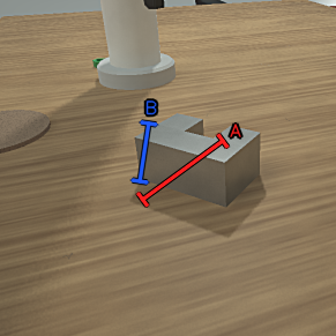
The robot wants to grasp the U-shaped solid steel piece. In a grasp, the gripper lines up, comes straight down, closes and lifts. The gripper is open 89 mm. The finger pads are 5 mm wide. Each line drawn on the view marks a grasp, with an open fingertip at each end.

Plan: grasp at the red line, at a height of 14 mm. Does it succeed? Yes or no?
Yes
